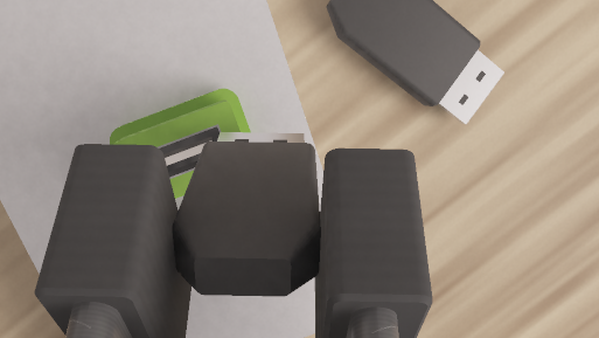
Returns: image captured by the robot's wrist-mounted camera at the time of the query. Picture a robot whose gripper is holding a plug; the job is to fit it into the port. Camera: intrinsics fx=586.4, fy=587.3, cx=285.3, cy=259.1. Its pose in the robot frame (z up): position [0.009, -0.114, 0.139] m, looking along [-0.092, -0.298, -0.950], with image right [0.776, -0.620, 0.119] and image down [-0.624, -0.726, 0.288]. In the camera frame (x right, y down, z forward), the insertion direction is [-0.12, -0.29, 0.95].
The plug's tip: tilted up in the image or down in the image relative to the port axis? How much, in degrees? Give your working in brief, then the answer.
Tip at (262, 145)
30 mm back along its center line: (250, 228)
If it were straight, that would be at (282, 171)
The difference has a component of 58.9 px down in the image
At about 8.05 px/mm, that's 58.9 / 8.05 = 7.3 mm
Its back end leans asin(7.3 / 30) = 14° that way, so its tip points up in the image
Answer: up, 14 degrees
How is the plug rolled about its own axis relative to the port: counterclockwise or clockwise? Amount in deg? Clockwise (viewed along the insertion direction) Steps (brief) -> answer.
Across its tip, its midline runs from (221, 144) to (303, 145)
Matched to the port, that would run from (224, 157) to (301, 132)
So it's rolled about 20° clockwise
Answer: clockwise, 20 degrees
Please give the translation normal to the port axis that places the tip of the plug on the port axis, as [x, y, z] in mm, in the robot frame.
[-11.9, 6.8, 0.0]
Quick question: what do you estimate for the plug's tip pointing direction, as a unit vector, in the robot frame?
[0.26, 0.11, -0.96]
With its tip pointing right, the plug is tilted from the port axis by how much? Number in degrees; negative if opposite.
8
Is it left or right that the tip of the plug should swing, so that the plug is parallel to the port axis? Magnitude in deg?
left, 8 degrees
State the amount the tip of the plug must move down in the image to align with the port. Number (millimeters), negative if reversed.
2.1
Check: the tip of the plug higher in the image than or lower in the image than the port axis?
higher
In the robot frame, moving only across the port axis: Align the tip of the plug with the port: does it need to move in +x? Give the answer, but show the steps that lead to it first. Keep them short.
Move right ≈ -13.5 mm, along [0.78, -0.62, 0.00]
Move down in the image ≈ 2.1 mm, along [-0.62, -0.78, 0.00]
x: -13.5 × 0.78 + 2.1 × -0.62 = -11.8 mm
Answer: no
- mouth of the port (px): (183, 155)
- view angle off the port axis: 7 degrees
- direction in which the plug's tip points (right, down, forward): [0.02, -0.52, 0.86]
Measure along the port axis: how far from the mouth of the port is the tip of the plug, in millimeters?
Hard to tell when looking along the axis: roughly 0 to 11 mm. A look from the side would settle it.
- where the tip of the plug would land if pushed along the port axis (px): (260, 142)
